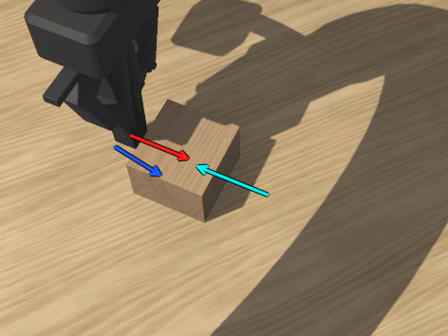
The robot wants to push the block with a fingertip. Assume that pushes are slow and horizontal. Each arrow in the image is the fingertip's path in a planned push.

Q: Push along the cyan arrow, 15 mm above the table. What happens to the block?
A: It slides along with almost no turn.
